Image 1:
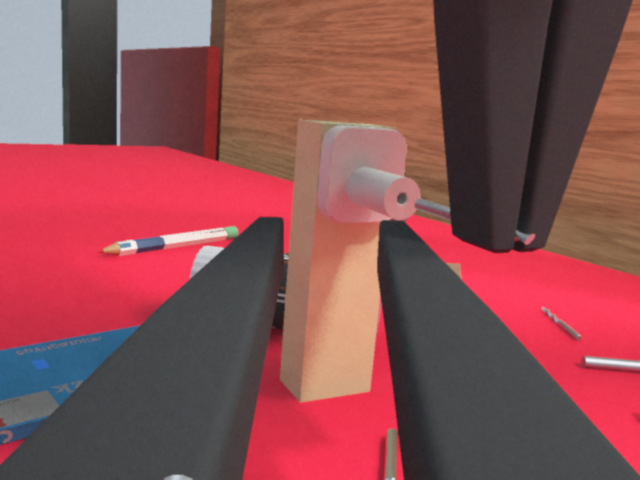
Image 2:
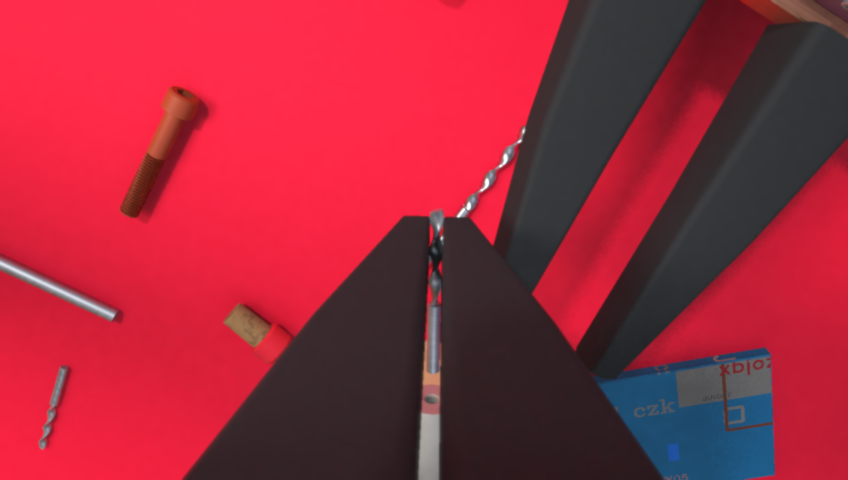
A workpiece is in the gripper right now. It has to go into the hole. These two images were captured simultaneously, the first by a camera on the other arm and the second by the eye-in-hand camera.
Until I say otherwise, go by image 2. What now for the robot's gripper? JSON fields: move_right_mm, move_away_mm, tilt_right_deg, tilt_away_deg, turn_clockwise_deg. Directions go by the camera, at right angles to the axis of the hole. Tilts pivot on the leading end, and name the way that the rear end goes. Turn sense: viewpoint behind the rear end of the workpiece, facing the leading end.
{"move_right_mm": 0.0, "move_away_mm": 0.0, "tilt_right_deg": 0, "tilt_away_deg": 0, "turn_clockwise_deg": 0}
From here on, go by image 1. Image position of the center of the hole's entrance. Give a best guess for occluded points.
(402, 198)
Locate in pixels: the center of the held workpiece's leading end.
(418, 204)
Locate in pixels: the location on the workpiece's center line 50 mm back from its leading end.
(528, 238)
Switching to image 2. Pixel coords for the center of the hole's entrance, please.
(431, 398)
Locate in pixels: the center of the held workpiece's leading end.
(432, 371)
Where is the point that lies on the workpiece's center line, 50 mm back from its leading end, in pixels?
(436, 212)
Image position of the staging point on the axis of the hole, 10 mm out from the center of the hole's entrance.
(432, 370)
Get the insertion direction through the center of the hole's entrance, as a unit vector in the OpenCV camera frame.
[-0.02, 0.92, 0.38]
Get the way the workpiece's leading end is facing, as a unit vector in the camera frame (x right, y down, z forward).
[-0.02, 0.92, 0.38]
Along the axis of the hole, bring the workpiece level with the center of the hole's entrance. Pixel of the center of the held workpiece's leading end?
(432, 398)
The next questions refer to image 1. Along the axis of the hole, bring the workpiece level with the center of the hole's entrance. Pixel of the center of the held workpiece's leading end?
(402, 198)
